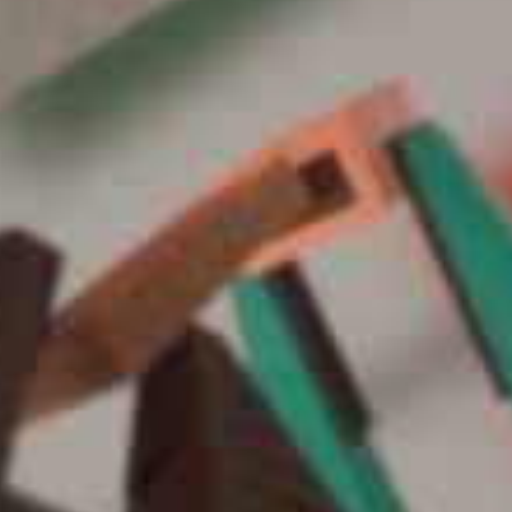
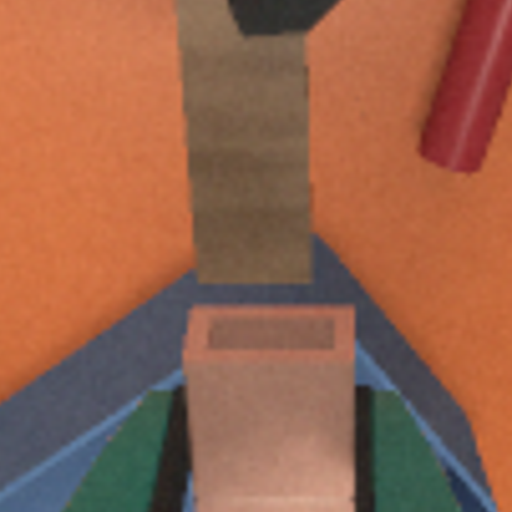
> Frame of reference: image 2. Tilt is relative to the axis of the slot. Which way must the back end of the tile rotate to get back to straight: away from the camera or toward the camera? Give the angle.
Away from the camera, 2°
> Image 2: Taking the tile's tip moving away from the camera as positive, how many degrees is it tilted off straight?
2°
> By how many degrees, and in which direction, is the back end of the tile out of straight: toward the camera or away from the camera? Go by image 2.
2°, toward the camera
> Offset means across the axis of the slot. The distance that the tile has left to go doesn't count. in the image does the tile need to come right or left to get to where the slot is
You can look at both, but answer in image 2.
right
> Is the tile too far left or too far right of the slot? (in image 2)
left
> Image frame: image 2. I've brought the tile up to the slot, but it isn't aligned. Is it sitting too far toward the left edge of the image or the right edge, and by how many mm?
The left edge, 1.9 mm
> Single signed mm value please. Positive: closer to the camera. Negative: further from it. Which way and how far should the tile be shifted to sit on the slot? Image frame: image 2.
3.5
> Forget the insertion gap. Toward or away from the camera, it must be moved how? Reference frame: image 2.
Toward the camera
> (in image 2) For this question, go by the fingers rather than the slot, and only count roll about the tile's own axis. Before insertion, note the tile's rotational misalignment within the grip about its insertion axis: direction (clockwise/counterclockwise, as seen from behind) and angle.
Clockwise, 24°
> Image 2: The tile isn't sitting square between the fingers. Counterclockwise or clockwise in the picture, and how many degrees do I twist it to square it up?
Counterclockwise, 24°
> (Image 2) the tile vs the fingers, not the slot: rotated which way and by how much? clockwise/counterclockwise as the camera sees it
clockwise, 24°
